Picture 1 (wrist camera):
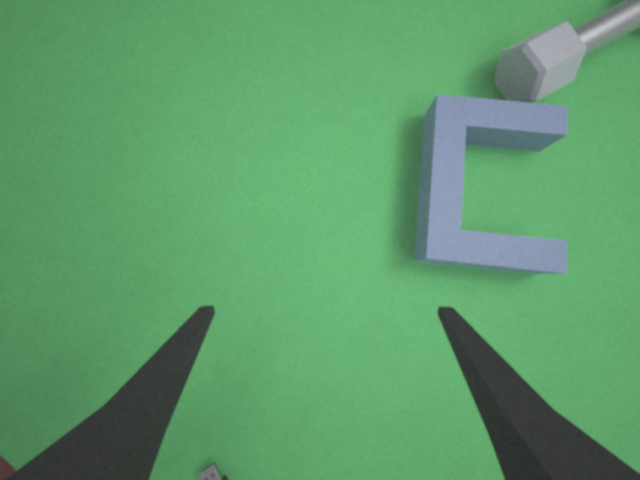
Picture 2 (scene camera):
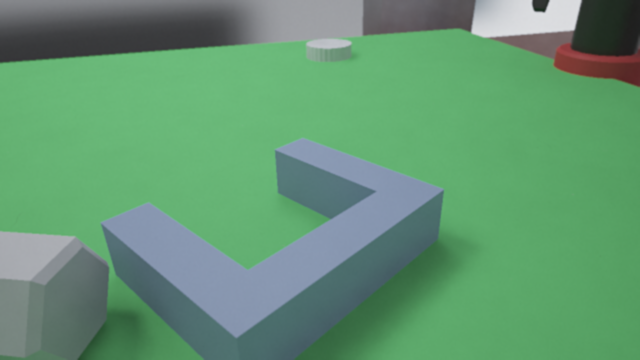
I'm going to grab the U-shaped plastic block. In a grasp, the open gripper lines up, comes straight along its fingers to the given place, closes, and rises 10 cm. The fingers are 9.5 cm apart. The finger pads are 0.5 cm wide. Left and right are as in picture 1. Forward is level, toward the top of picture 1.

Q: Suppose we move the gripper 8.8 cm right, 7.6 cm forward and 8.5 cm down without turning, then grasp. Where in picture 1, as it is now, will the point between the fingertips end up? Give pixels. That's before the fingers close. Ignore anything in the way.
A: [444, 192]

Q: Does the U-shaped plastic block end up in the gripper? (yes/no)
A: yes

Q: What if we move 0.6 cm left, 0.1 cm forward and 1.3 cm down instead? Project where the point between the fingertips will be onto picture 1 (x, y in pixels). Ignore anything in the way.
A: [313, 304]

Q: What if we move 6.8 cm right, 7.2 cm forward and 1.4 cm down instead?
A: [460, 159]

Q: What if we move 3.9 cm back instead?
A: [325, 407]

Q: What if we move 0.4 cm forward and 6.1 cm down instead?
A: [325, 292]

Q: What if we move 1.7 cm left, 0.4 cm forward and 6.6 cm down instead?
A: [298, 292]

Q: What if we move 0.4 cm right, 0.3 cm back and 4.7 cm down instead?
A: [331, 306]

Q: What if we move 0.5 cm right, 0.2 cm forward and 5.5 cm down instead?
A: [334, 296]

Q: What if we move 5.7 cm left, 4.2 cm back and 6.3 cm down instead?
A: [234, 367]
